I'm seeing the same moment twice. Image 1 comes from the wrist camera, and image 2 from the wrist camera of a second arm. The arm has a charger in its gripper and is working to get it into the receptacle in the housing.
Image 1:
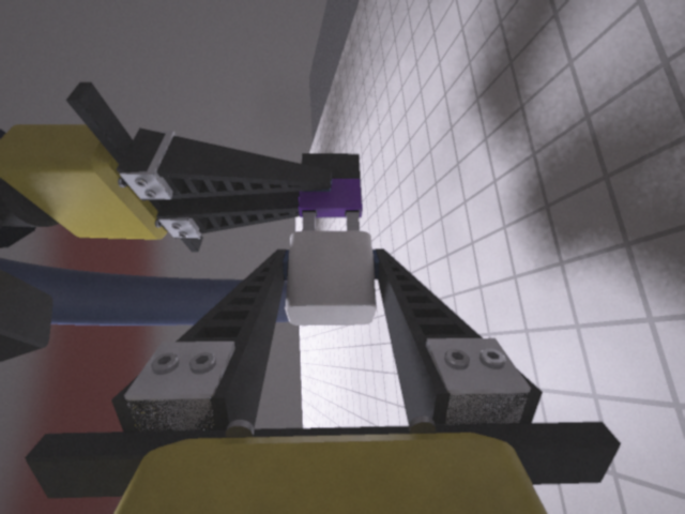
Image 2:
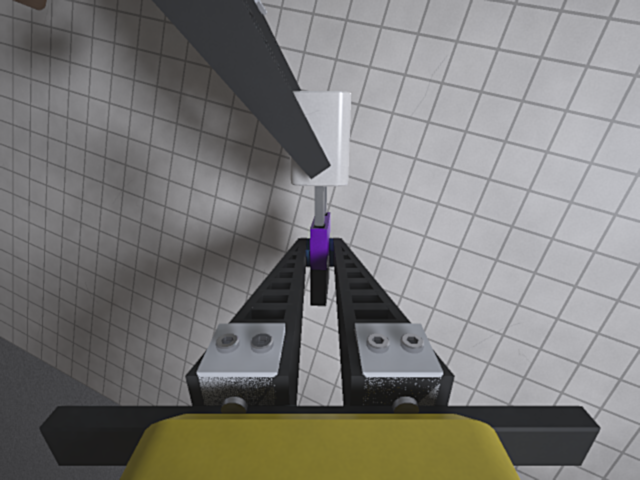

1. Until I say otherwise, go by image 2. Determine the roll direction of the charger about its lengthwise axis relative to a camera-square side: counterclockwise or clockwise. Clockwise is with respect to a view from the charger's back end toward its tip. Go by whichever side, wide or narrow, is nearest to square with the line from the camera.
clockwise

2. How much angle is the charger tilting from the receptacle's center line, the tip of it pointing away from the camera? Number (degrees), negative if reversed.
0

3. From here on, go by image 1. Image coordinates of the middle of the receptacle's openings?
(330, 213)

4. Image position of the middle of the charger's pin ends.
(330, 214)

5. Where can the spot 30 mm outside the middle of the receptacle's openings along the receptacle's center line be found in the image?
(331, 263)

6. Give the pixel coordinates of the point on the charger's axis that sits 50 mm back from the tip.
(331, 305)

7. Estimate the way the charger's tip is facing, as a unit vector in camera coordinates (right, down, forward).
[-0.02, -0.86, 0.51]

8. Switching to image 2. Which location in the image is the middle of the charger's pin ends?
(321, 218)

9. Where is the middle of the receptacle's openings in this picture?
(321, 219)

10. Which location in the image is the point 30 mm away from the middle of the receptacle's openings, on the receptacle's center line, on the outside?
(321, 157)

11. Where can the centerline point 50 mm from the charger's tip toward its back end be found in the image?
(322, 109)

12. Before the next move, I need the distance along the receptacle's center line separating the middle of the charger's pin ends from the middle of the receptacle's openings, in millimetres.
1 mm

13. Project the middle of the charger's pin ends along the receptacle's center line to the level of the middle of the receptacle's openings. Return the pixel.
(321, 219)

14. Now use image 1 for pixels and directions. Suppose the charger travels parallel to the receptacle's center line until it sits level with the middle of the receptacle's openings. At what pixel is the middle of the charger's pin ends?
(330, 213)
